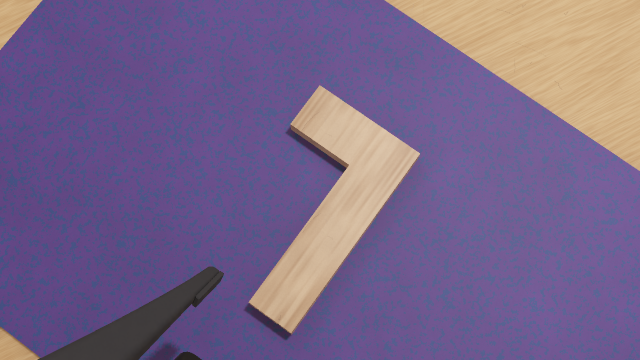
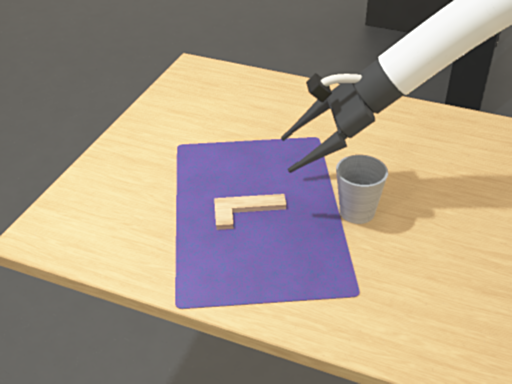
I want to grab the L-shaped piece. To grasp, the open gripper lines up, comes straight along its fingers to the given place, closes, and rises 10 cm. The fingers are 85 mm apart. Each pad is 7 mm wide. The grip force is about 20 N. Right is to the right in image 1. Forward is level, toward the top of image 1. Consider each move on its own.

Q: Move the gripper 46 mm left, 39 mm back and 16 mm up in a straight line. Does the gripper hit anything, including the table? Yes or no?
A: No

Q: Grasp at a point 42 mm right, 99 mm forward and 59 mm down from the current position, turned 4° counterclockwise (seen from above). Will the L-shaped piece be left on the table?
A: Yes.

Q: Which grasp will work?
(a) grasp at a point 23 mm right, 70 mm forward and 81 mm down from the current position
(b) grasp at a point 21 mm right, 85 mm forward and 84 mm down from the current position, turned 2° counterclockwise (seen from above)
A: (b)

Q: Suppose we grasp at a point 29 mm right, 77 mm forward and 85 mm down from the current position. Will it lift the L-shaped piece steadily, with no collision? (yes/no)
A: yes

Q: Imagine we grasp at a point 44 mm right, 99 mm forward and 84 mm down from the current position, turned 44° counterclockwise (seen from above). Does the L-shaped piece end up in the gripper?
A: No.

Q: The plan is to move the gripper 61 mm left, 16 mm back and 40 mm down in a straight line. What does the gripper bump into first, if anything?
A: The cup
